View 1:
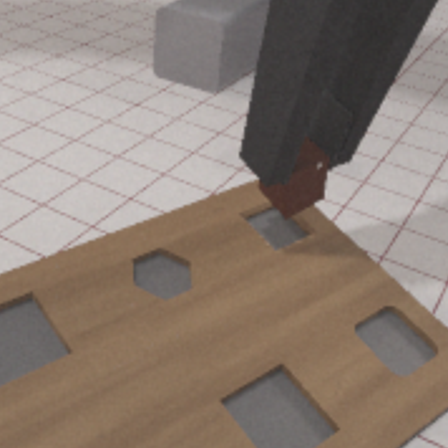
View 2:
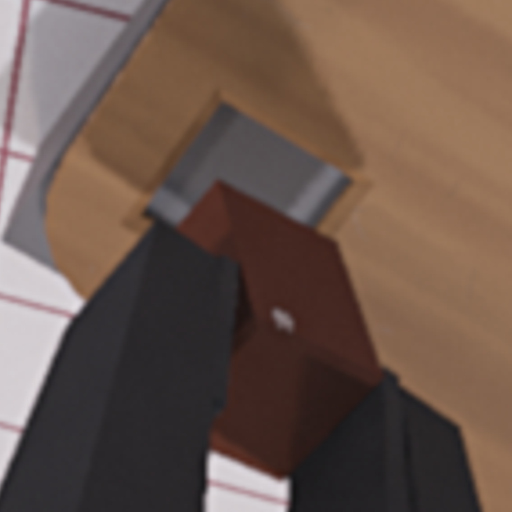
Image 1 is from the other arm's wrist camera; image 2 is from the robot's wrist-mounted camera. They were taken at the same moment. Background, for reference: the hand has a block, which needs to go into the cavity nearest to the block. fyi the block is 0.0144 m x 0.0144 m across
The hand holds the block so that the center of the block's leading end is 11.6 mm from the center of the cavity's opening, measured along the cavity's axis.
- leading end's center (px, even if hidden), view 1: [290, 195]
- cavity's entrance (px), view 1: [278, 223]
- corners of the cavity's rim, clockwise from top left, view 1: [244, 215], [280, 200], [312, 231], [277, 248]
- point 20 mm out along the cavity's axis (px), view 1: [295, 175]
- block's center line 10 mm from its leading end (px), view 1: [292, 173]
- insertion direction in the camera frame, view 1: [-0.21, 0.80, 0.56]
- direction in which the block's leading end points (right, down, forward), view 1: [0.02, 0.72, 0.70]
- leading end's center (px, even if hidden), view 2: [230, 257]
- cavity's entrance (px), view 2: [245, 204]
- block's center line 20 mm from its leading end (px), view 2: [269, 407]
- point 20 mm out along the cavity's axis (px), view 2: [234, 311]
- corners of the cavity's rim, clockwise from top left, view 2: [221, 105], [355, 186], [268, 298], [138, 221]
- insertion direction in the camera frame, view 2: [0.10, -0.41, 0.91]
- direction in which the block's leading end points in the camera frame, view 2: [-0.13, -0.54, 0.83]
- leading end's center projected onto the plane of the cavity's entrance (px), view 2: [237, 198]
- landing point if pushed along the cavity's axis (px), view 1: [281, 222]

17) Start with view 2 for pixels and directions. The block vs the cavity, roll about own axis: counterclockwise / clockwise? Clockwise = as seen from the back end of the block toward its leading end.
clockwise

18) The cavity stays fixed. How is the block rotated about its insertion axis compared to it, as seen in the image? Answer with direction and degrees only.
clockwise 4 degrees

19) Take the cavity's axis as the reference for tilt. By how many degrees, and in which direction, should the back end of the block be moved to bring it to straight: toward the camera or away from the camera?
8°, toward the camera

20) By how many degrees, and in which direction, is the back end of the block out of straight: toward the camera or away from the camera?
8°, away from the camera
